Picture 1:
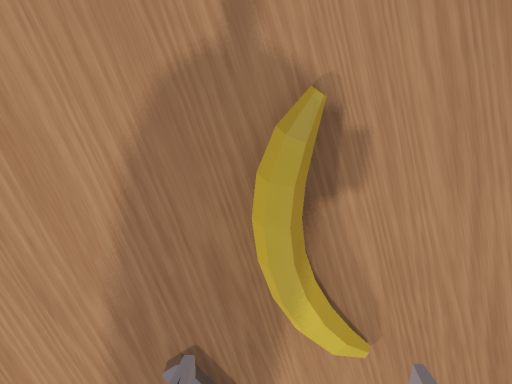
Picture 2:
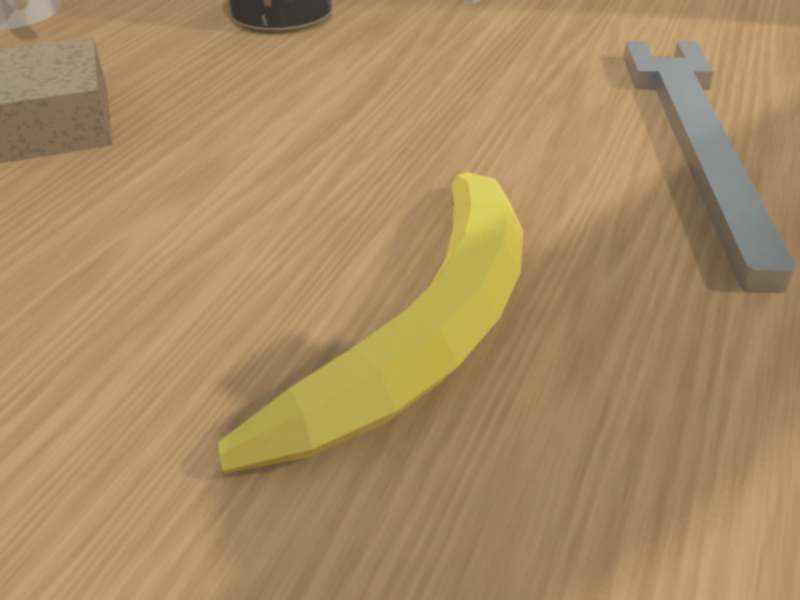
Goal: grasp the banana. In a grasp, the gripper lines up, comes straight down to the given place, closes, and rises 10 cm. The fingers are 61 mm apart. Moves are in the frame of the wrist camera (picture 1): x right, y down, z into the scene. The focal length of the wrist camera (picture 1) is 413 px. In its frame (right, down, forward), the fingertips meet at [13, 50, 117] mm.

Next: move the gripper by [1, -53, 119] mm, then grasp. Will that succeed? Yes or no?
Yes

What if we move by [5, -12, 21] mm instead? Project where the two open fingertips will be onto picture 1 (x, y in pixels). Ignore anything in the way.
[218, 302] and [400, 309]

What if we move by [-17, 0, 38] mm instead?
[165, 322] and [327, 328]

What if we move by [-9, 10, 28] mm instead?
[182, 360] and [356, 367]
